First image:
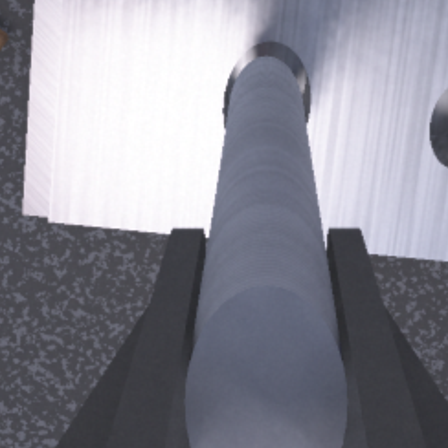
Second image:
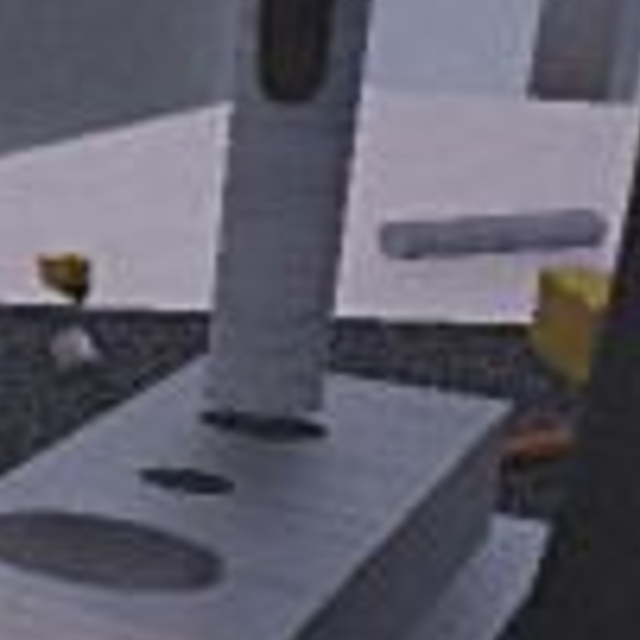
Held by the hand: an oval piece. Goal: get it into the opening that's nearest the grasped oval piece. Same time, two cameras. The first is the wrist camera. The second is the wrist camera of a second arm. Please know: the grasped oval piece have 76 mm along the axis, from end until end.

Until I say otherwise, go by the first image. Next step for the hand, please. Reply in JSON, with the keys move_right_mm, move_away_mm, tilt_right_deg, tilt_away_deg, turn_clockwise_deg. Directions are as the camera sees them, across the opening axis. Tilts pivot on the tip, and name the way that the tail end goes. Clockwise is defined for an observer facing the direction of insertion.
{"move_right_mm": 0.1, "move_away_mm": -0.5, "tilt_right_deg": 0, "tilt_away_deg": 0, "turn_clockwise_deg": 6}

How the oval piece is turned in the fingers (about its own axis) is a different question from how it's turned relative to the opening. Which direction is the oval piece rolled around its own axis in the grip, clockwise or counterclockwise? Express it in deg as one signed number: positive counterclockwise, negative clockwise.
0
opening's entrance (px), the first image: [266, 105]
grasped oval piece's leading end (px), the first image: [266, 115]
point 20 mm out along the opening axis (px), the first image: [266, 144]
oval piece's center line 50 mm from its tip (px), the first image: [266, 252]
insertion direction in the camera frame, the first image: [0.00, -0.18, 0.98]
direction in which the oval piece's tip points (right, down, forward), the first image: [0.00, -0.18, 0.98]
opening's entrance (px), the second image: [262, 424]
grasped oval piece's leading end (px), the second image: [261, 403]
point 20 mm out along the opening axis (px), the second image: [274, 315]
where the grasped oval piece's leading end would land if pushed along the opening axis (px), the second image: [259, 423]
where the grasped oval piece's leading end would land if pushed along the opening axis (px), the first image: [266, 108]
